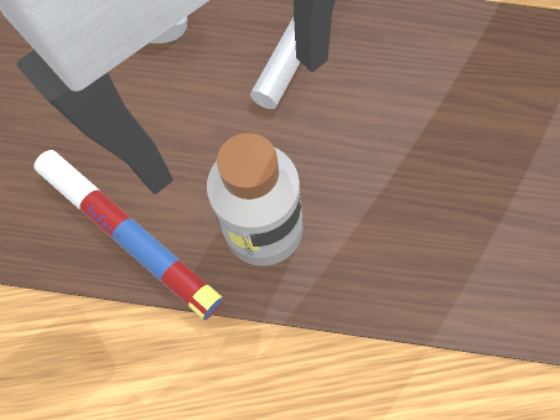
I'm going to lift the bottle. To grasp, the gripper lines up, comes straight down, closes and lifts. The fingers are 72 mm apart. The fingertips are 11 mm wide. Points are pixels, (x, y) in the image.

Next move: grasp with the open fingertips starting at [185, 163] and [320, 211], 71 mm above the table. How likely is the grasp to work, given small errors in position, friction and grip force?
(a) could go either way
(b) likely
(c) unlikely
b
